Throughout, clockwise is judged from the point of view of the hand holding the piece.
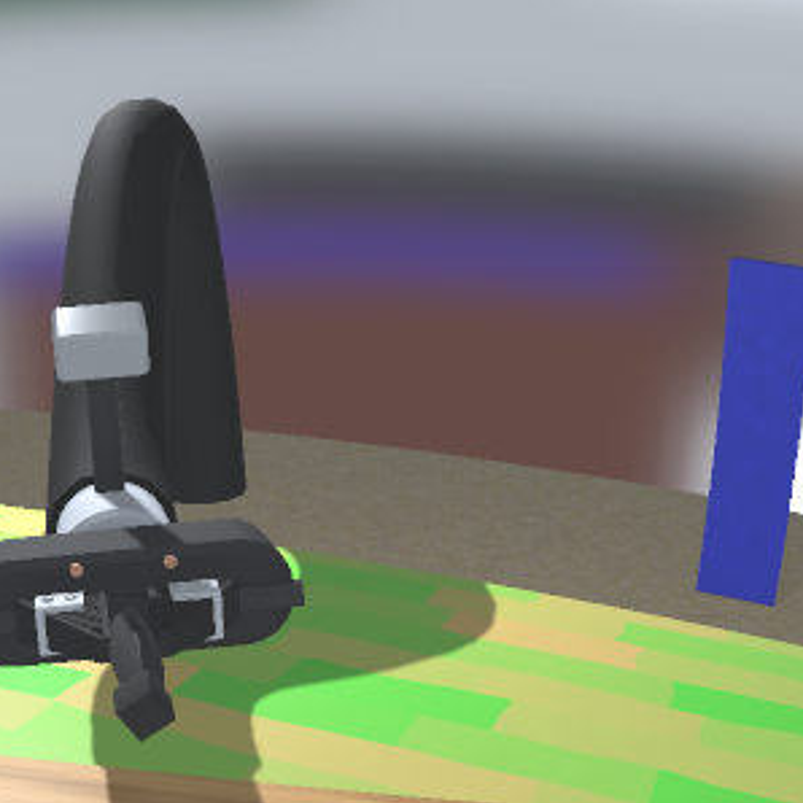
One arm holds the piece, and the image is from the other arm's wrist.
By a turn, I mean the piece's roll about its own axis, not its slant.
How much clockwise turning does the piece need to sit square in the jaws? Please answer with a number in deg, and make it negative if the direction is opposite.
-32
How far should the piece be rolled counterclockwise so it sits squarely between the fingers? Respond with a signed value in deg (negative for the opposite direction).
32
